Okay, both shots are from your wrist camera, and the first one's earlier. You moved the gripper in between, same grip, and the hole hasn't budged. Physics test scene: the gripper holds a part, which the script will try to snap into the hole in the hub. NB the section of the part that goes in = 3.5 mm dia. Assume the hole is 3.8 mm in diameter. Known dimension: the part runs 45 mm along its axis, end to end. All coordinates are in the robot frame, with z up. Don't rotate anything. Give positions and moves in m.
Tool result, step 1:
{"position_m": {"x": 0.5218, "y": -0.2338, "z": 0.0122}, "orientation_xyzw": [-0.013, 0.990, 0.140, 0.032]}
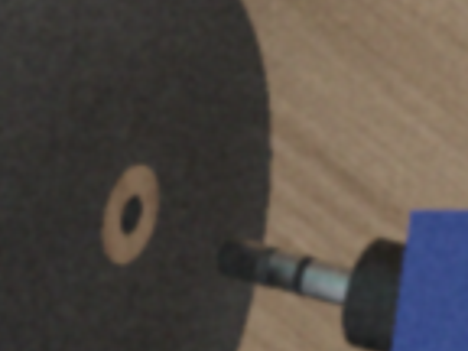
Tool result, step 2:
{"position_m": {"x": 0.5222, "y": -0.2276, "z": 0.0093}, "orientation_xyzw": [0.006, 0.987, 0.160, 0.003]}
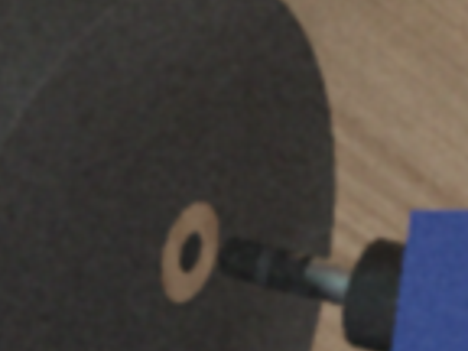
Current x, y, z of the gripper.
{"x": 0.5222, "y": -0.2276, "z": 0.0093}
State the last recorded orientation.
[0.006, 0.987, 0.160, 0.003]
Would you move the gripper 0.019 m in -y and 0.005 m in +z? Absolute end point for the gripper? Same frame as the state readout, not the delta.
{"x": 0.5222, "y": -0.2466, "z": 0.0143}
